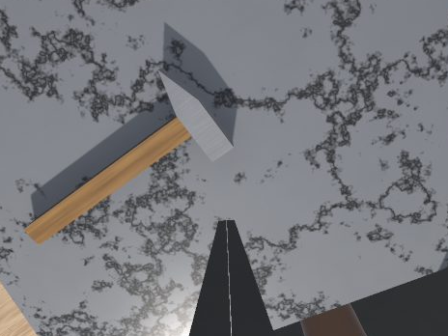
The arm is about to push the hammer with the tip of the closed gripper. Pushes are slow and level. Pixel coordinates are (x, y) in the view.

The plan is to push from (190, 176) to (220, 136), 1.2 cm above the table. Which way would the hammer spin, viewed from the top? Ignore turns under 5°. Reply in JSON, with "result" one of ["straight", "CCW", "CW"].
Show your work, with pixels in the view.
In the view, it goes mostly up.
The center of mass is at (187, 126).
The push's line passes right of the center of mass.
Pushing up, right of the center of mass, turns it counterclockwise.
Answer: {"result": "CCW"}
